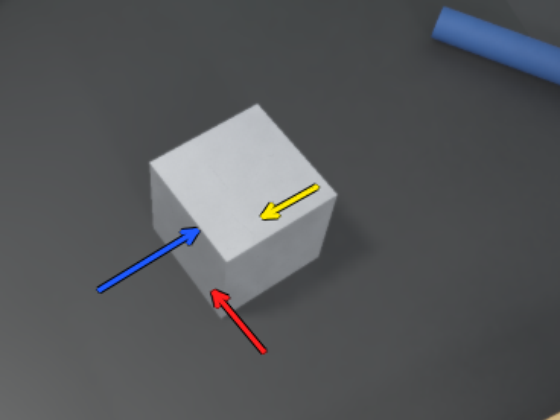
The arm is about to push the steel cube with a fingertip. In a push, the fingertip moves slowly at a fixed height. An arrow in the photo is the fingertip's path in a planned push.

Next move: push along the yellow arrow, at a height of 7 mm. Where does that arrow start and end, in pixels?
From (316, 187) to (263, 216)

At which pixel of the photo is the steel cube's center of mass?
(238, 212)

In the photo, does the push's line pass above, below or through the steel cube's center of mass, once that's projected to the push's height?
Through it

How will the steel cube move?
It slides along with almost no turn.
